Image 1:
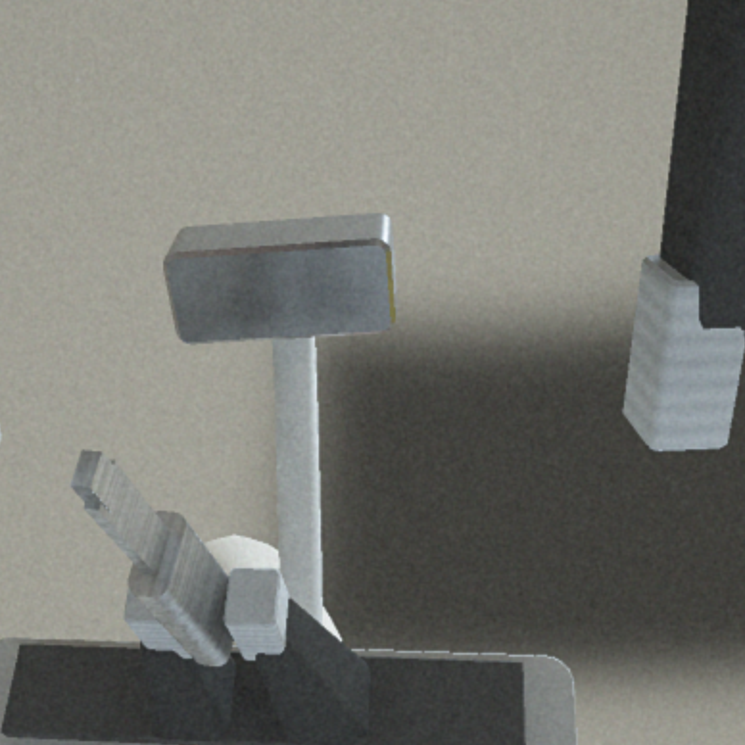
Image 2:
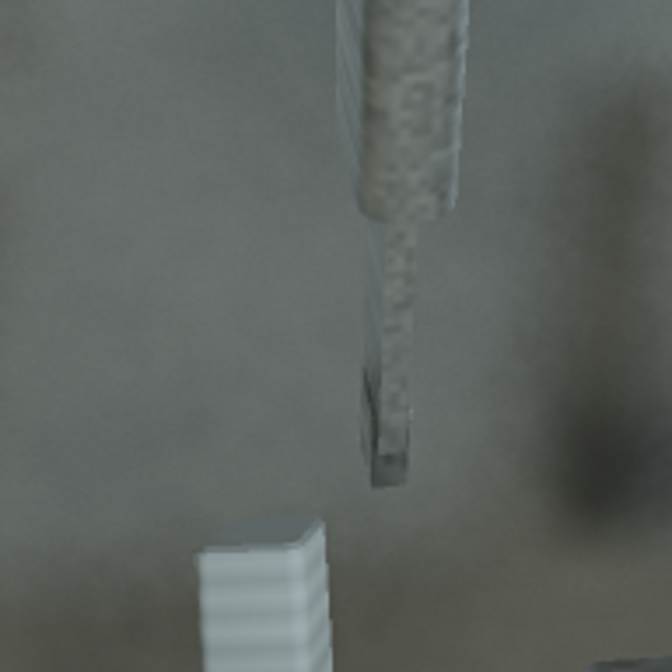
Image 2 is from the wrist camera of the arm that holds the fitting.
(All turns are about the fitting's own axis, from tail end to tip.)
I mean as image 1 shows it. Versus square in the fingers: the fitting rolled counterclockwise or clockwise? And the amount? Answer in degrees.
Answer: Clockwise, 8.1 degrees
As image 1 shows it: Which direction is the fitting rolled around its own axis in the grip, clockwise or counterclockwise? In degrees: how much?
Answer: Clockwise, 8.1 degrees
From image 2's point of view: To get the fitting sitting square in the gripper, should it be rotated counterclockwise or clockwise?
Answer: Clockwise
